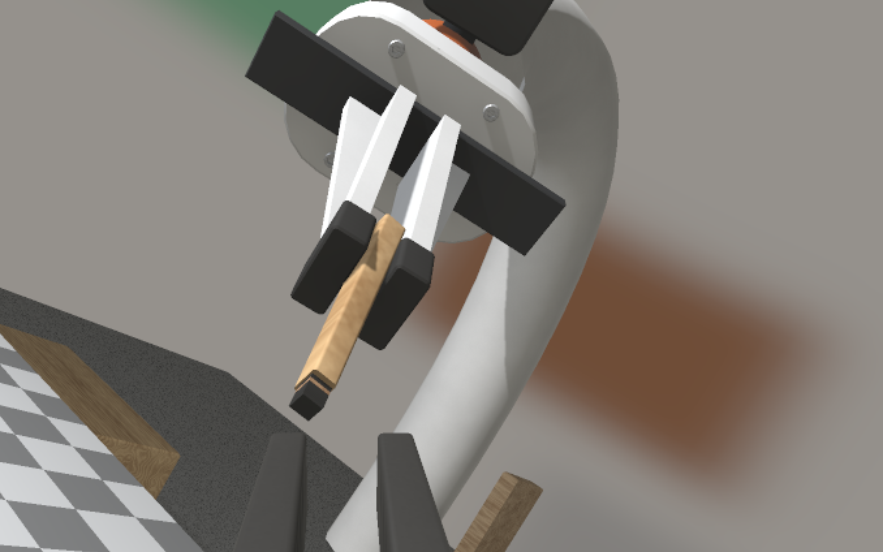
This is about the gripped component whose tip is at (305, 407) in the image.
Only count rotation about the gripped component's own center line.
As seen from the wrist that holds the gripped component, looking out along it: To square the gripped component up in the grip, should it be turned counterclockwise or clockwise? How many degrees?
Clockwise, 9°
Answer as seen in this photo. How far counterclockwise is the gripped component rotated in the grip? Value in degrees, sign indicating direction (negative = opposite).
-9
